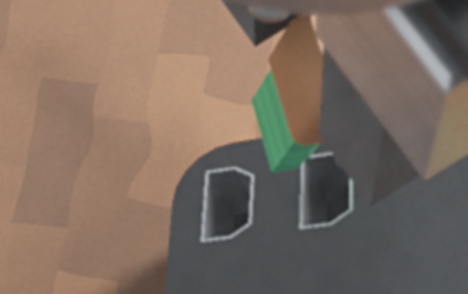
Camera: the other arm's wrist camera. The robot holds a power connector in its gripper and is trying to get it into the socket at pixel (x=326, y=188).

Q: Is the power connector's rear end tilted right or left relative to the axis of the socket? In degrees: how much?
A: 27° right

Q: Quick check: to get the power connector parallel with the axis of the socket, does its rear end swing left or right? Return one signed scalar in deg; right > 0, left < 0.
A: -27

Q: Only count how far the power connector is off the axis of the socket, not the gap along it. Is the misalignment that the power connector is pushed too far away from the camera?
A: Yes

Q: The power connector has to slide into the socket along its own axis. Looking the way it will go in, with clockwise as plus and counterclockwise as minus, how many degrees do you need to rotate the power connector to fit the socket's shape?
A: +18°

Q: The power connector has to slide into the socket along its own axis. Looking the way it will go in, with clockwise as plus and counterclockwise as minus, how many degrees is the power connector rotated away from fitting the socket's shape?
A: -18°

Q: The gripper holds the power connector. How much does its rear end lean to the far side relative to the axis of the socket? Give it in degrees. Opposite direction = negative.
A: -24

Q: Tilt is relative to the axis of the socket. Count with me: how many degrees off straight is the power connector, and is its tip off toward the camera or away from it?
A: 24 degrees, away from the camera.
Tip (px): (282, 133)
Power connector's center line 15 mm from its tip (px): (308, 95)
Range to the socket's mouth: 26.7 cm
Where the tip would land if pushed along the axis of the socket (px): (302, 169)
